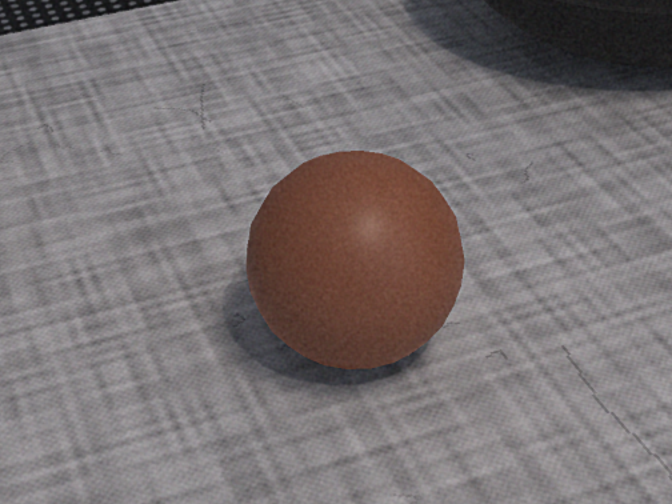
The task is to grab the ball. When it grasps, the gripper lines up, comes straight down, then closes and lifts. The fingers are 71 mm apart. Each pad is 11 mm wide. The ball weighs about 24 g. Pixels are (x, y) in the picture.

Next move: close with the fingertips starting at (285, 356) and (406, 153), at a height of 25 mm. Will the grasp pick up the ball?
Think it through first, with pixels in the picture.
Way in: clear.
The fingers overlap it by 18 mm from their tips.
Width at the pads: 41 mm
Once gripped, the pads press on it about 10° from head-on.
Weight: about 24 g
Center of mass: (354, 259), 1 mm horizontally from the middle of where it's gripped
The pads can hold that.
Answer: Yes.
